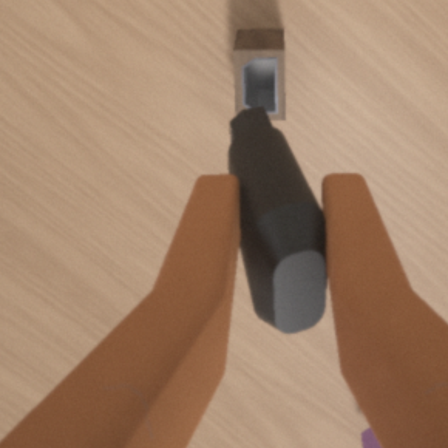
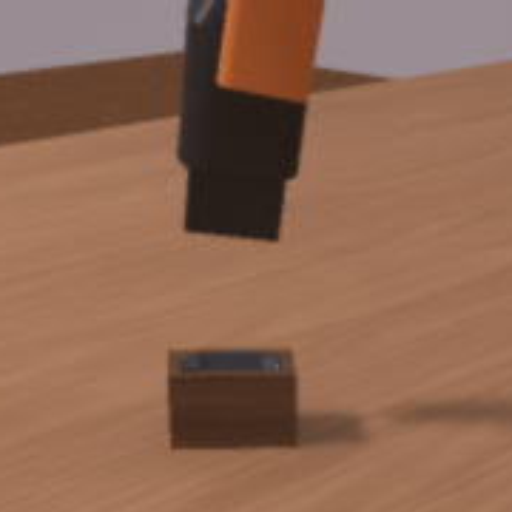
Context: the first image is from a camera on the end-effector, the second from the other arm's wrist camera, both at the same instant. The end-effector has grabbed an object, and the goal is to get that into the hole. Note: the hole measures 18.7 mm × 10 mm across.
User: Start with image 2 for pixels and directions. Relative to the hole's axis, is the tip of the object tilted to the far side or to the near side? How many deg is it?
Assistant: 15° to the far side
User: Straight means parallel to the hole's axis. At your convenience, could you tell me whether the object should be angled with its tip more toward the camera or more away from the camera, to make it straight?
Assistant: Toward
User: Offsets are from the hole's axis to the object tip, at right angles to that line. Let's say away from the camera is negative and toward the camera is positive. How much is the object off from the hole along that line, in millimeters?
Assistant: -2.4 mm
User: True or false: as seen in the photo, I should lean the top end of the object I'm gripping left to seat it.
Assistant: True
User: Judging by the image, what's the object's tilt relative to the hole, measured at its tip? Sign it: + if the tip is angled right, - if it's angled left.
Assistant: -7°
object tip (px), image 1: (247, 140)
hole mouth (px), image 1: (259, 86)
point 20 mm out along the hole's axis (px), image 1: (257, 127)
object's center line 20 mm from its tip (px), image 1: (264, 191)
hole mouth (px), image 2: (231, 362)
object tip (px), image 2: (231, 225)
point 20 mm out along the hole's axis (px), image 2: (228, 261)
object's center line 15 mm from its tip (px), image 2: (238, 151)
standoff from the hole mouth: 26.3 mm
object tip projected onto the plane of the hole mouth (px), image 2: (234, 358)
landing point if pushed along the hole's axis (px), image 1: (252, 84)
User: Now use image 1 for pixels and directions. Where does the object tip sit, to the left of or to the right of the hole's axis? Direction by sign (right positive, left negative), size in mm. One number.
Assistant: -2.5
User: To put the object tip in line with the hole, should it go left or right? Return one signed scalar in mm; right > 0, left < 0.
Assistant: 2.5
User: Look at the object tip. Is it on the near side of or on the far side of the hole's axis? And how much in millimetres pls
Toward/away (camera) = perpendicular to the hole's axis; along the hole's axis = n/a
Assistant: 0.5 mm to the near side
